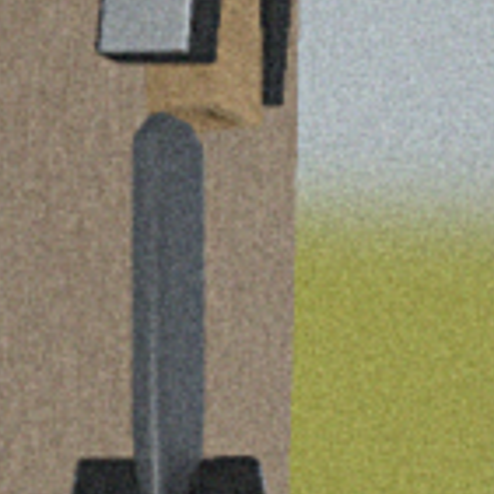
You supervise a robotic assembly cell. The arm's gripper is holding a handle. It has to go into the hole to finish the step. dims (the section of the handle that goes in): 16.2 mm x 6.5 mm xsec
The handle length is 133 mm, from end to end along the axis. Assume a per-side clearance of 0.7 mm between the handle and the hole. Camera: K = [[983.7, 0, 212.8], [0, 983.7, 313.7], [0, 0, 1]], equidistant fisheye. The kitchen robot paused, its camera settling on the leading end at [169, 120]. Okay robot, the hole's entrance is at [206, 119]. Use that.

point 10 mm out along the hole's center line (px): [206, 174]
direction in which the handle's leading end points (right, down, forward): [0.00, -1.00, 0.08]
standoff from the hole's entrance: 3.0 mm
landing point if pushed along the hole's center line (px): [169, 102]
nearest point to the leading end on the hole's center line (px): [206, 136]
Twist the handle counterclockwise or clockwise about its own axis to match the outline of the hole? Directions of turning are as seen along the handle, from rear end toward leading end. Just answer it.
clockwise
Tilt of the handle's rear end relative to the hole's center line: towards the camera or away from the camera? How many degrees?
4° towards
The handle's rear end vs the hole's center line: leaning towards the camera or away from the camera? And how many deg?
4° towards
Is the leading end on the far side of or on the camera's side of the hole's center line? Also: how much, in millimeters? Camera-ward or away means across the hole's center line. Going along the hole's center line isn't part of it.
Can't tell exactly from this view: somewhere between 20.0 mm to the camera's side and 6.0 mm to the camera's side. I'd look again from closer, or from another side.
